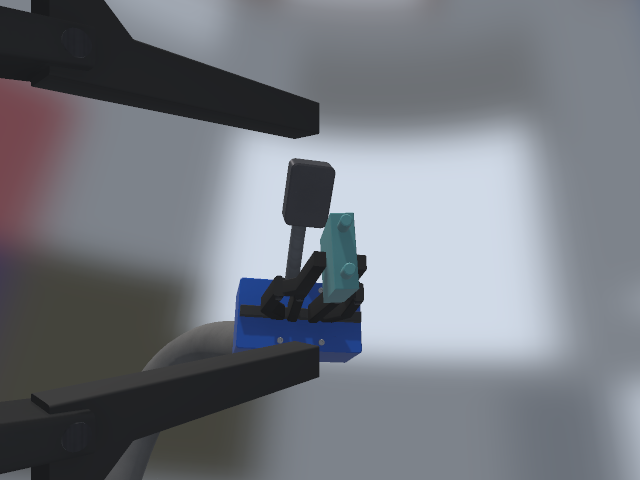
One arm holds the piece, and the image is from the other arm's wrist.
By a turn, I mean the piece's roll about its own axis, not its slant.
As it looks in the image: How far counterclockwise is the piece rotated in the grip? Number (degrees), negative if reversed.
+5
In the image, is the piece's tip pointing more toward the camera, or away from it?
toward
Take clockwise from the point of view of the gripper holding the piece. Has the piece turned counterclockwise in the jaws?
no
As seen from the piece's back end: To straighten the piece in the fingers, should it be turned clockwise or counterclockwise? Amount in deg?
5 degrees counterclockwise
